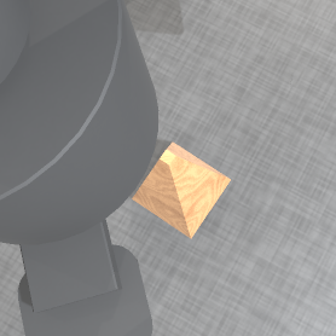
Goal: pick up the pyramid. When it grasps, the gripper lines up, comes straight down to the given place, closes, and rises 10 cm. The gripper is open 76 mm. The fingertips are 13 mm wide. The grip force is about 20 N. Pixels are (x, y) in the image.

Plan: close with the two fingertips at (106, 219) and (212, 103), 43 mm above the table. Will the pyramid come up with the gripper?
Yes.
